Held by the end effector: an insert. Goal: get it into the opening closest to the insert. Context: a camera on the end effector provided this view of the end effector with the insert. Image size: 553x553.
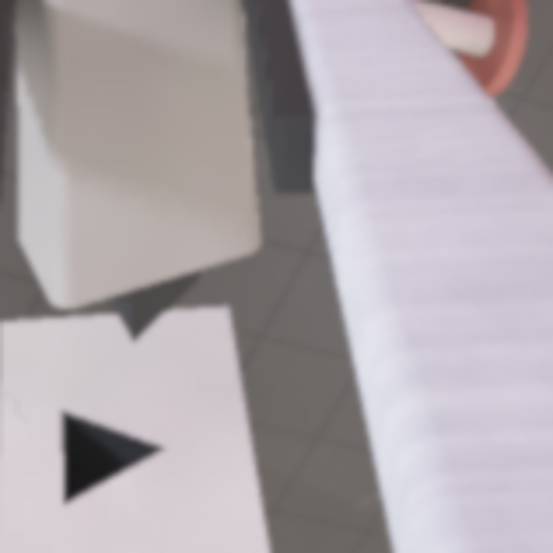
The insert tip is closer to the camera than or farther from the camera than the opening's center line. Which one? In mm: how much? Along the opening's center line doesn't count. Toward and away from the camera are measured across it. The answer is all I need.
farther, 7.5 mm
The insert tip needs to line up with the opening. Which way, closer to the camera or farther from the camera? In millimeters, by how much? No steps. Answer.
closer, 7.5 mm
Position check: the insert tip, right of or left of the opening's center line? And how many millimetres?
right, 4.0 mm
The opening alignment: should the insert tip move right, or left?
left
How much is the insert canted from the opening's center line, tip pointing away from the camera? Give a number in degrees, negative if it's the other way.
0
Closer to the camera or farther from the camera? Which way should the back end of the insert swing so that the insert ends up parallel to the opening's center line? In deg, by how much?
0°
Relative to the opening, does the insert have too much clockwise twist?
No.
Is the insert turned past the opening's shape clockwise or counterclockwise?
counterclockwise
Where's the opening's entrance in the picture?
(97, 453)
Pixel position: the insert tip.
(142, 299)
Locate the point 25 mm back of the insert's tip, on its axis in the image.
(129, 36)
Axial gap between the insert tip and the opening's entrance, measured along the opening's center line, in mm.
8.6 mm
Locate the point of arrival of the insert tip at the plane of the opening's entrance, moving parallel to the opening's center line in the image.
(144, 378)
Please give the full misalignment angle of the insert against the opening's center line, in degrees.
1°
